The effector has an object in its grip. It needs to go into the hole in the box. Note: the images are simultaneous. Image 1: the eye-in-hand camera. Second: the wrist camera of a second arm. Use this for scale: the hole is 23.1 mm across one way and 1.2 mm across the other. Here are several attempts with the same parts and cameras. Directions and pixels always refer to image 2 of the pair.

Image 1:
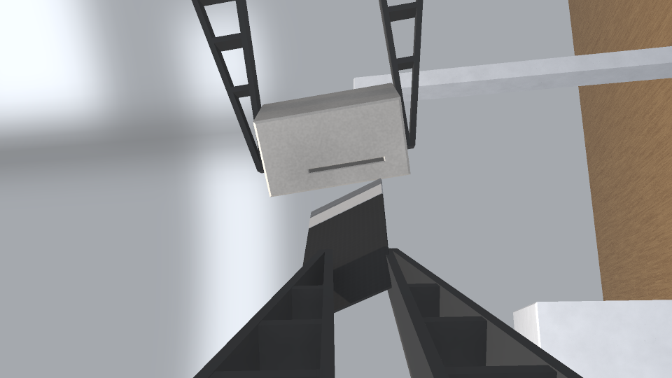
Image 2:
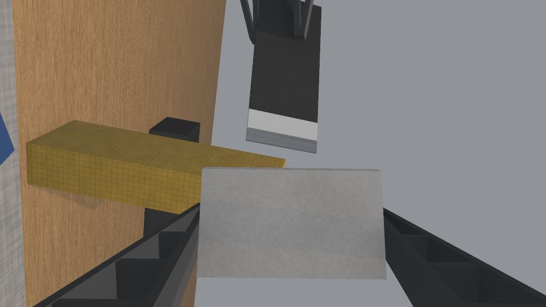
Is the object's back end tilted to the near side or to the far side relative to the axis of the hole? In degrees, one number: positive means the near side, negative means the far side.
-4
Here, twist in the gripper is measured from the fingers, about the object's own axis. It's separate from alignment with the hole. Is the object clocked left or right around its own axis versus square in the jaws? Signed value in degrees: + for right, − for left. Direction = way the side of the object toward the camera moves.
28
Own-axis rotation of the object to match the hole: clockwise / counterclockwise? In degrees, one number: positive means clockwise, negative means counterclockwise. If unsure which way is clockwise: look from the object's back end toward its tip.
19
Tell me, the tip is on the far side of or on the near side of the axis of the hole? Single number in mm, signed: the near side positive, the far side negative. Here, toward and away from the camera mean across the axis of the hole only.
-6
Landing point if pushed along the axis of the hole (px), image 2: (281, 185)
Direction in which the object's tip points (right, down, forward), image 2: [-0.06, 0.94, -0.33]

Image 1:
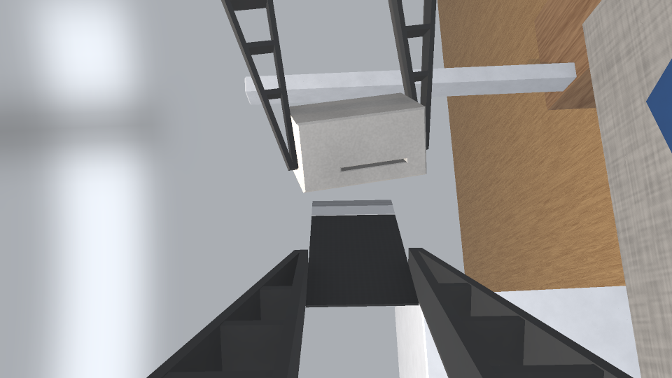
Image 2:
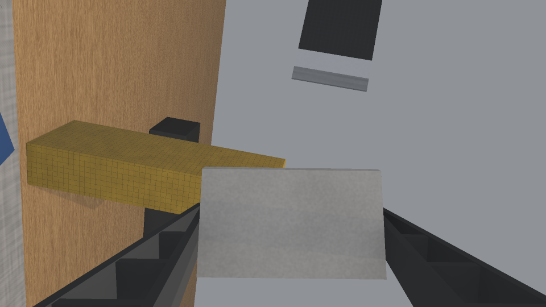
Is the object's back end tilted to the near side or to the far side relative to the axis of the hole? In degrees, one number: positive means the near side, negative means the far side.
-1
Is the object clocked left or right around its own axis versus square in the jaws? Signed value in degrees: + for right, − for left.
0
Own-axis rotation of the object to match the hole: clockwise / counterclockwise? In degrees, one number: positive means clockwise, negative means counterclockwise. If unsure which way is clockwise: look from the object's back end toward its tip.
-4
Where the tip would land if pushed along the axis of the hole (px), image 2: (330, 181)
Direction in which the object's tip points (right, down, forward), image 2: [-0.21, 0.94, -0.26]
